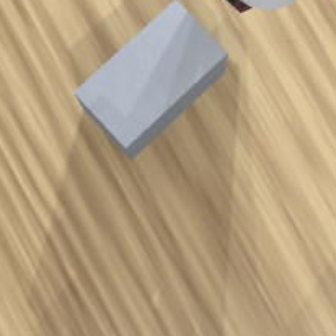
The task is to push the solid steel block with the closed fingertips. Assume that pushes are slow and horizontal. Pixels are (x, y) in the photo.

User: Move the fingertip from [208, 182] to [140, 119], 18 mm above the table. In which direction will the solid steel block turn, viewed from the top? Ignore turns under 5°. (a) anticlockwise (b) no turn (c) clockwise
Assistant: c
